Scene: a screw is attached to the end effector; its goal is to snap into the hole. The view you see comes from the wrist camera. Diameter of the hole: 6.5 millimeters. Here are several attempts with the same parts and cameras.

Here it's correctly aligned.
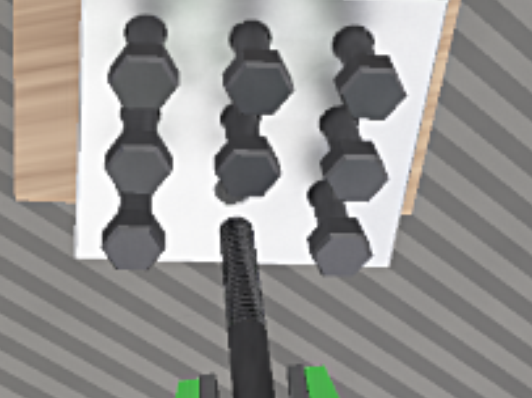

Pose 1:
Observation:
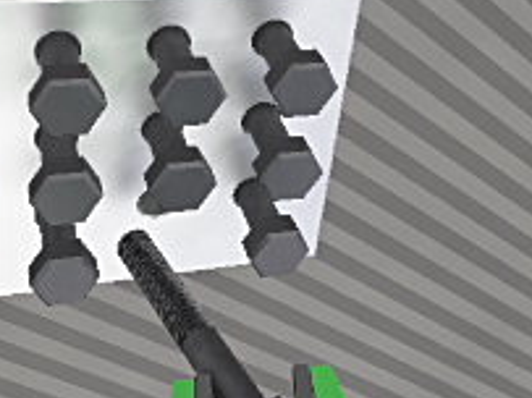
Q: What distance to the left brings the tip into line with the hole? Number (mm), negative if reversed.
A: -6
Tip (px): x=131, y=242
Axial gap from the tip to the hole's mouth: 7 mm

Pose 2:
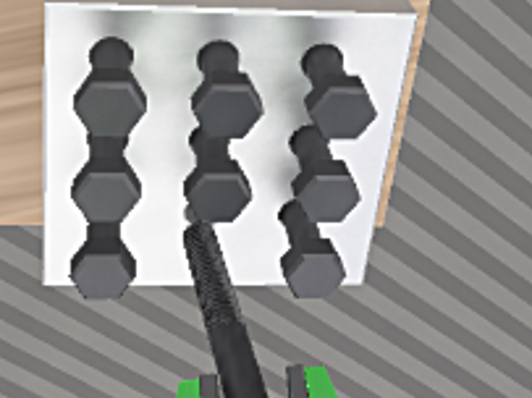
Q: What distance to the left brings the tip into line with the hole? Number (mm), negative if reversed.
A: -1
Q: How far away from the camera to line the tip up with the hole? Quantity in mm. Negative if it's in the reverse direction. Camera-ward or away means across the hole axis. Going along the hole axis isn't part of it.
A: +1
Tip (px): x=198, y=234
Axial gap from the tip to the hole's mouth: 7 mm

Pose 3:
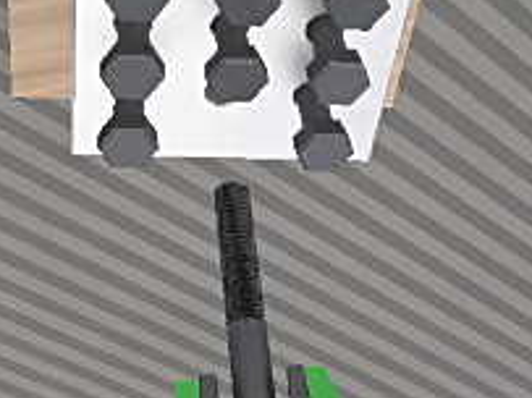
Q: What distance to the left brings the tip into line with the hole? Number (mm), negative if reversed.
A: 0
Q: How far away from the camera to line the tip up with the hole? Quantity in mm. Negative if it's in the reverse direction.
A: +2
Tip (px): x=231, y=189
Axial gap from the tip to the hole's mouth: 26 mm

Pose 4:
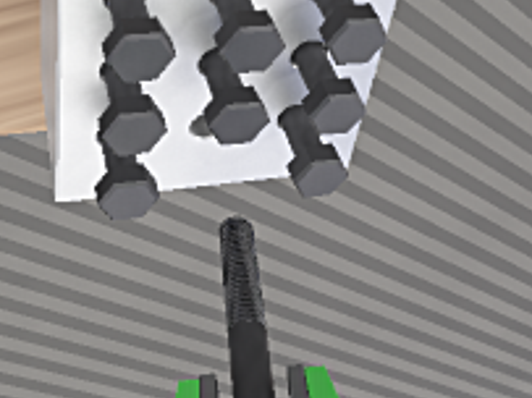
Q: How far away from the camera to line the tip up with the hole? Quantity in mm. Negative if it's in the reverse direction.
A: -3
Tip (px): x=235, y=228
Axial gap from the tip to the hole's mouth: 21 mm

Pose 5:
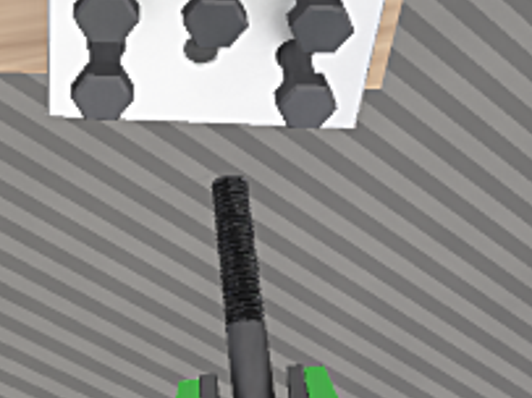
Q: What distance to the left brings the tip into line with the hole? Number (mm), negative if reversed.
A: +3
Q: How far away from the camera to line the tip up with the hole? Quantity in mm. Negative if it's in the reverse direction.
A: -7
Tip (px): x=229, y=182
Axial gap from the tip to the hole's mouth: 28 mm

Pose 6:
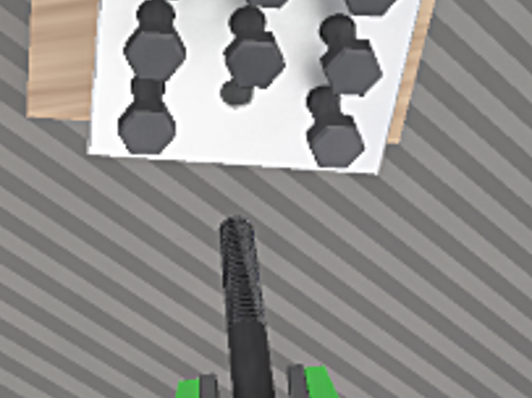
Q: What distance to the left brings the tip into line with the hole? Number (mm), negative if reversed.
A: -3
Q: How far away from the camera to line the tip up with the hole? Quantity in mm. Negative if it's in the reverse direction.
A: -9
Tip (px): x=235, y=228
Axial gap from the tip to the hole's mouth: 28 mm

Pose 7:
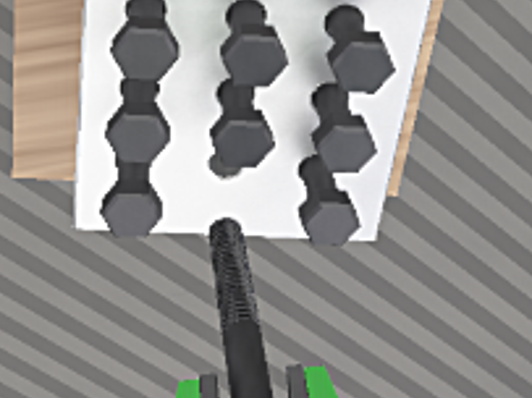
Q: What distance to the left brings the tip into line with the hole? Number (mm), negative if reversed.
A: -1
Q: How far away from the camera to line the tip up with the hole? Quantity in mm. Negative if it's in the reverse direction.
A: -1
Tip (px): x=225, y=229
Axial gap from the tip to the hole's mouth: 17 mm
